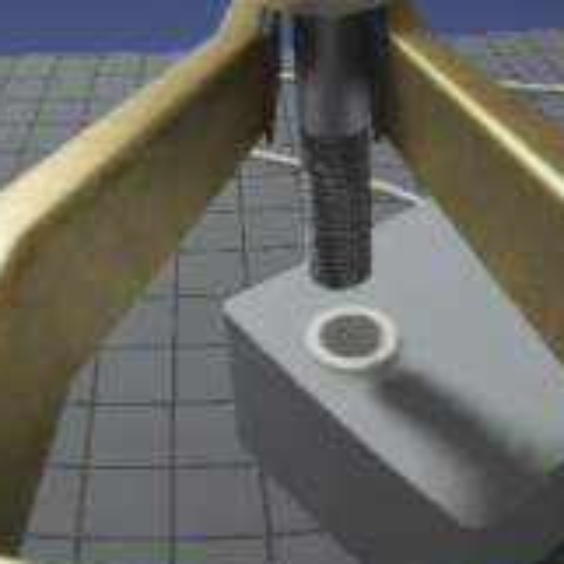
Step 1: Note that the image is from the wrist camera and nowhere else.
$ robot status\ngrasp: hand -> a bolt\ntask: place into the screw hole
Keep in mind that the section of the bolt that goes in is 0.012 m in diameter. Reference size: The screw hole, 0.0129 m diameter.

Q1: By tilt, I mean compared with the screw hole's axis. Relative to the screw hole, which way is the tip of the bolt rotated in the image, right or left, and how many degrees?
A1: Right, 2 degrees
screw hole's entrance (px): (352, 335)
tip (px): (339, 271)
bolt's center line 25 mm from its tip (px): (335, 159)
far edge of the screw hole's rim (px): (352, 313)
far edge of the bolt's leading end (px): (340, 251)
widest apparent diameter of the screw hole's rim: 66 px
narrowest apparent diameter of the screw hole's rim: 45 px
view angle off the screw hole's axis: 44°
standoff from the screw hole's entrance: 18.1 mm
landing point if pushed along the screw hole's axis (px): (338, 338)
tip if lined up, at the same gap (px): (354, 268)
